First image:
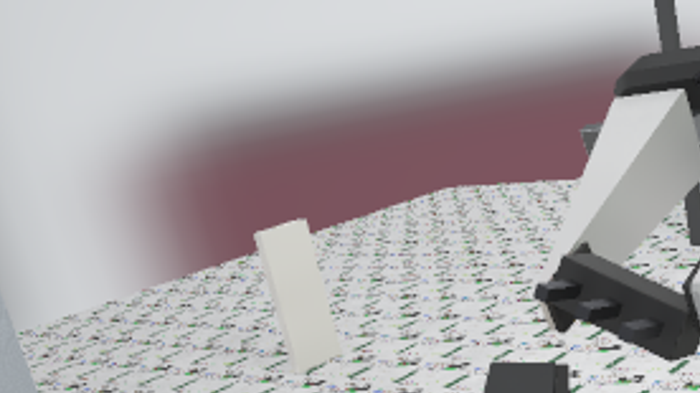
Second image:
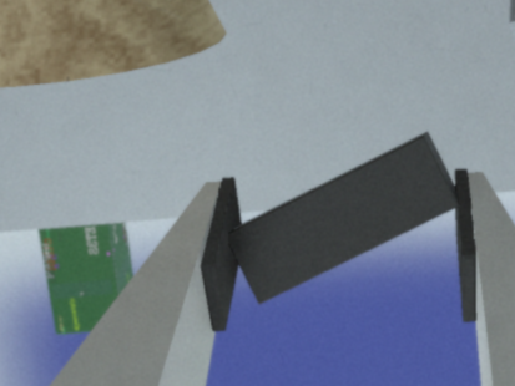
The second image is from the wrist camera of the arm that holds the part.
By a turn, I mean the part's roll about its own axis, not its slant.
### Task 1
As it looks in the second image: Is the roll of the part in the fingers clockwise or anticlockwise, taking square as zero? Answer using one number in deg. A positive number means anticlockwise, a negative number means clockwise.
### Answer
24.5
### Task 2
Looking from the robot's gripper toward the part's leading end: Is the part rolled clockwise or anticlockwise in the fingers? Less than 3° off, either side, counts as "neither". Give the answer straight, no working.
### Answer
Anticlockwise
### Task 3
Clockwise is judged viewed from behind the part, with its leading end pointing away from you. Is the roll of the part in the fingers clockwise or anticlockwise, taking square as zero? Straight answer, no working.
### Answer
Anticlockwise
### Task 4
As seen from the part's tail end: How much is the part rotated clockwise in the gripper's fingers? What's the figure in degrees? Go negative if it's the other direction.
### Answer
-24.5
